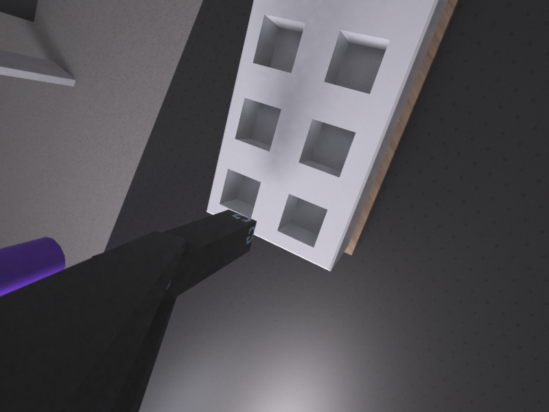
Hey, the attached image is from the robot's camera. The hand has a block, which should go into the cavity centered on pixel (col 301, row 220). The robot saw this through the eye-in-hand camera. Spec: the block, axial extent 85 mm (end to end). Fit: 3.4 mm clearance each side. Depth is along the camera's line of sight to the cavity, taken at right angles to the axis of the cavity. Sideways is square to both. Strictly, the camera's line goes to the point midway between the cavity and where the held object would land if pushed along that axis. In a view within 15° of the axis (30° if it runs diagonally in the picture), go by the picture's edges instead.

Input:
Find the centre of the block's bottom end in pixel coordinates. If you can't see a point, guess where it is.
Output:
(239, 229)
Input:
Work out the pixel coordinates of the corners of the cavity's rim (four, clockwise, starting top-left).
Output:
(288, 193), (327, 209), (313, 247), (277, 230)
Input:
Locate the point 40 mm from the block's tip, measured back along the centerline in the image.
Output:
(194, 251)
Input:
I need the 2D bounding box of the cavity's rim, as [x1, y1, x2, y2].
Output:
[277, 193, 327, 247]
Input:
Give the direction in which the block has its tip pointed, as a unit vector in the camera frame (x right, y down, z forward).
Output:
[0.42, -0.19, 0.89]
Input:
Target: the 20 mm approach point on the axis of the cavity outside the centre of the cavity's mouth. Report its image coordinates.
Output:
(289, 228)
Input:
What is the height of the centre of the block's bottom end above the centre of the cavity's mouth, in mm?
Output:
25.9 mm
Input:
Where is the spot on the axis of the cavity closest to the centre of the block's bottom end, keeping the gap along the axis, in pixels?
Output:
(284, 231)
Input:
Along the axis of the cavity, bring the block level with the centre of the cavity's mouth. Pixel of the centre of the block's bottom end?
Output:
(260, 219)
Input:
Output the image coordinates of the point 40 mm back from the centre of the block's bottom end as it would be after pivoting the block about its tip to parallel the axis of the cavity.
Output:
(194, 251)
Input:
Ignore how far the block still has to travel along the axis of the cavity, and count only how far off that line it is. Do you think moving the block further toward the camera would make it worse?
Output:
No
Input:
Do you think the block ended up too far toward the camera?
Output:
No
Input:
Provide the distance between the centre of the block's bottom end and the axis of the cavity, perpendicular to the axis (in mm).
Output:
28.5 mm
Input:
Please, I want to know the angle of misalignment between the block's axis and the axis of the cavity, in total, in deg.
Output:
0 degrees
